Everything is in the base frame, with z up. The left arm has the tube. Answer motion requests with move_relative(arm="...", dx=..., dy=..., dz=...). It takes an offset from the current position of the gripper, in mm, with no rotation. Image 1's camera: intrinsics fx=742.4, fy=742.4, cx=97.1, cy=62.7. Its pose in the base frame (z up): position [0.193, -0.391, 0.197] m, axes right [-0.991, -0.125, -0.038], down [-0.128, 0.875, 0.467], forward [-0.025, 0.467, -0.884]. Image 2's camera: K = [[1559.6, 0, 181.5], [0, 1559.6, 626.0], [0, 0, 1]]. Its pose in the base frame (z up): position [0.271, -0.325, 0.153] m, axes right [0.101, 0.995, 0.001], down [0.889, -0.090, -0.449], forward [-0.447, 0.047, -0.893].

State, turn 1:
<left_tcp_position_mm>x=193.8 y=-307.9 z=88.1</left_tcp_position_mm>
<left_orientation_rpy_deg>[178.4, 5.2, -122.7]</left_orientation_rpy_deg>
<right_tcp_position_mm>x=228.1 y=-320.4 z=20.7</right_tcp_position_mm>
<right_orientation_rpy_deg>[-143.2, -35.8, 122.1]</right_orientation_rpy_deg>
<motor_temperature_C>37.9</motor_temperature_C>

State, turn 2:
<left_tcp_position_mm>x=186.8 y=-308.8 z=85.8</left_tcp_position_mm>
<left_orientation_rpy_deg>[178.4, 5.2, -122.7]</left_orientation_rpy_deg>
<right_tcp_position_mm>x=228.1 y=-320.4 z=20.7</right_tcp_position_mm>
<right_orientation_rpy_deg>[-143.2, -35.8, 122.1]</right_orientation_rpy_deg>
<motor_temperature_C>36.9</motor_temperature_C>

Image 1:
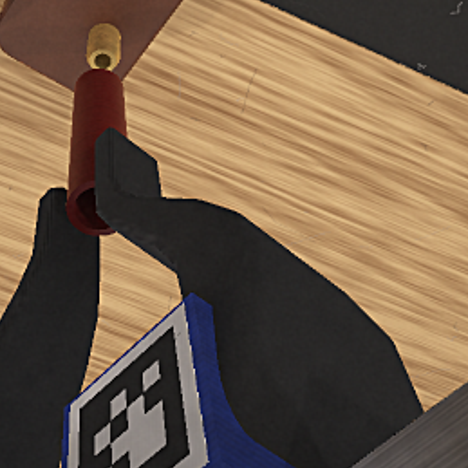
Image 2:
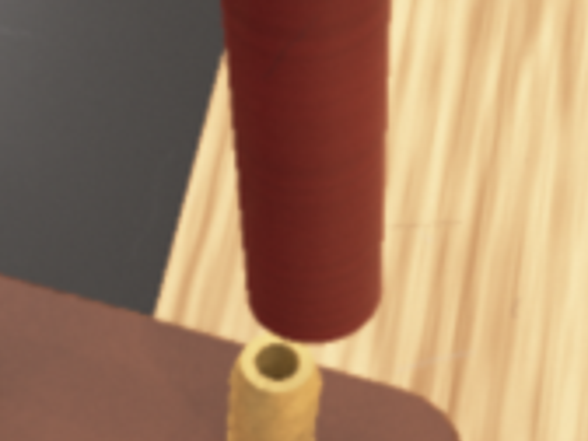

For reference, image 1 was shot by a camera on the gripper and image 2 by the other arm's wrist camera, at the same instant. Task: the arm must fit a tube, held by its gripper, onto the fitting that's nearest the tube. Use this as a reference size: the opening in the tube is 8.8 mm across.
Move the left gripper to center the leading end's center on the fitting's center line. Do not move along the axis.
move_relative(arm="left", dx=-0.3, dy=-2.6, dz=0.0)

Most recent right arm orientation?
[-143.2, -35.8, 122.1]
